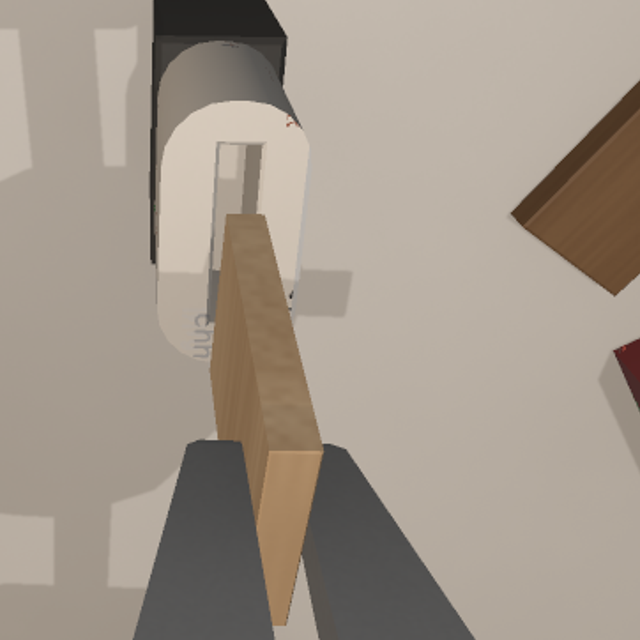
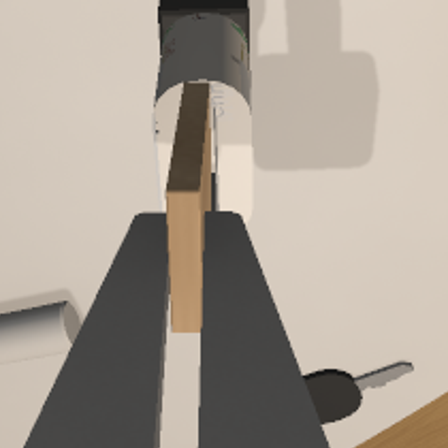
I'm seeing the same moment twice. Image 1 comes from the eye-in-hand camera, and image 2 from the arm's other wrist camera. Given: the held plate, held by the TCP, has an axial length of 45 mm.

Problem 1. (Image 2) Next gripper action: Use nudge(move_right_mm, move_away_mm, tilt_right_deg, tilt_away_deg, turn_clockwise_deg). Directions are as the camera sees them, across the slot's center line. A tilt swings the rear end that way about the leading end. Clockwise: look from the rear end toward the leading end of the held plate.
nudge(0.9, 7.4, 2, 6, -1)
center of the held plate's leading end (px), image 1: [235, 296]
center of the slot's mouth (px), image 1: [234, 240]
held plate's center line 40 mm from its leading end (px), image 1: [272, 508]
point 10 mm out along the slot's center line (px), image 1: [241, 272]
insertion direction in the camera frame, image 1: [0.01, -0.51, 0.86]
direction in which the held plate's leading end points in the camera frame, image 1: [-0.01, -0.60, 0.80]
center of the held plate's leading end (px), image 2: [198, 143]
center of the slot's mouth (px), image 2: [201, 166]
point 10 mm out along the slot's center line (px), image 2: [200, 193]
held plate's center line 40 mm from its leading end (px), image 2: [186, 248]
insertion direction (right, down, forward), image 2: [0.00, -0.49, 0.87]
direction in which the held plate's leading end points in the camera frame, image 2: [0.02, -0.39, 0.92]
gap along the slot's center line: 2.8 mm
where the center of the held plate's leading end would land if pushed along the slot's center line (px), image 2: [198, 136]
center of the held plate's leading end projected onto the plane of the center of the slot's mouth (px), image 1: [233, 287]
